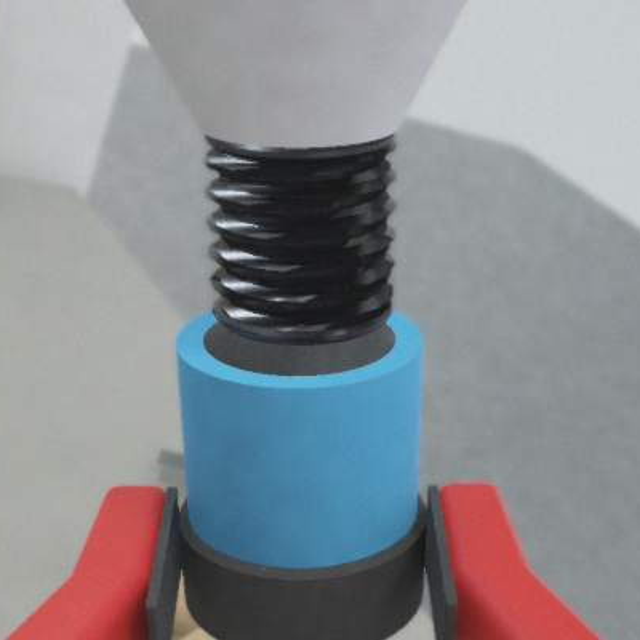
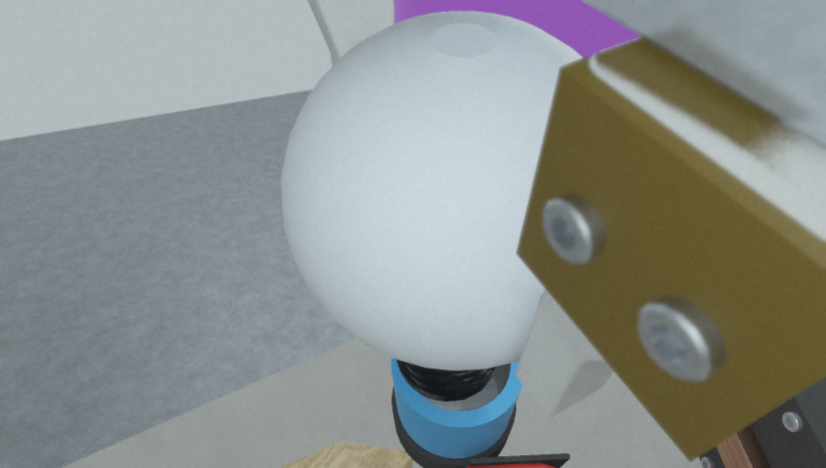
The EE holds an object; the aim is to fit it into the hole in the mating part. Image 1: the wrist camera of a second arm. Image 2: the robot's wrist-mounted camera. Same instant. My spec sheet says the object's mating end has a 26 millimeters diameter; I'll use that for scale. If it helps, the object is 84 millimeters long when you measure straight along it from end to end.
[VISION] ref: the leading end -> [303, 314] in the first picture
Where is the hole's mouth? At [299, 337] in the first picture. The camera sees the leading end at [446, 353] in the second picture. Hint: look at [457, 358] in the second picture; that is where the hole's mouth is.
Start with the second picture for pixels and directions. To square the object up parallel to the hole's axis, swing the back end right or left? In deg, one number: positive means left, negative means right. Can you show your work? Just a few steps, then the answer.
Leading end at [446, 353]
50 mm back along its center line: [453, 227]
If it were straight, that would be at [453, 226]
The difference has a component of 0.7 px left
At about 5.83 px/mm, that's 0.7 / 5.83 = 0.1 mm
Its back end leans asin(0.1 / 50) = 0° that way
Answer: 0
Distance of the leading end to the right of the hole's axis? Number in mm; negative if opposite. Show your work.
Leading end at [446, 353], hole at [457, 358]
Gap along the axis ≈ 2.3 mm
Pushed straight in, it lands at [445, 357]
Its miss has a component of 12.1 px left
Scale that way ≈ 3.93 px/mm
Offset = 12.1 / 3.93 = 3.1 mm
Answer: -3.1
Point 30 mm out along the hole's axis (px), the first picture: [295, 116]
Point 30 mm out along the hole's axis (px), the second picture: [464, 296]
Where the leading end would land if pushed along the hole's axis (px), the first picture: [303, 329]
